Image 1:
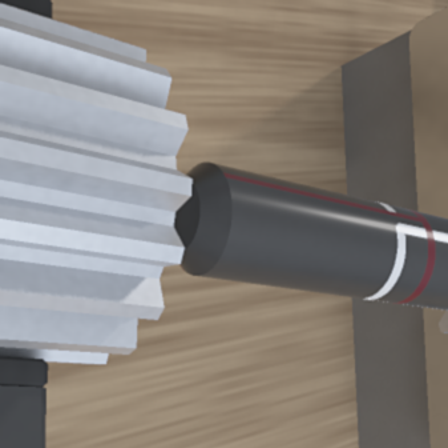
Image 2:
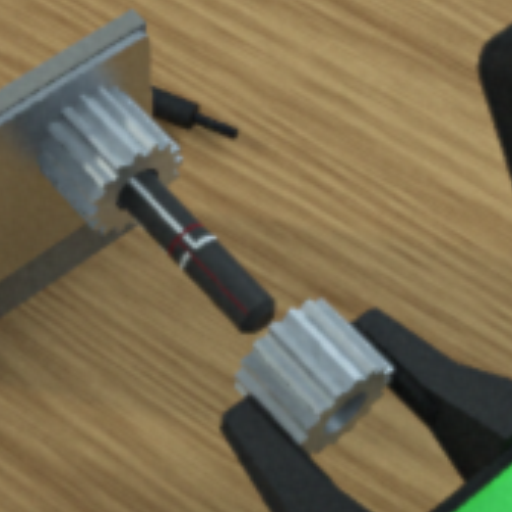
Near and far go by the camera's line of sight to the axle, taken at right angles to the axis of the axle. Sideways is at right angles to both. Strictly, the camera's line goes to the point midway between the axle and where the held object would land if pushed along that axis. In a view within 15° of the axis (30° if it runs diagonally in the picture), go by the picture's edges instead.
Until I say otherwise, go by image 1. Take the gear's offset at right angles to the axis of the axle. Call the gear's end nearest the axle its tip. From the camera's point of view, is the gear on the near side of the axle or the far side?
The far side.
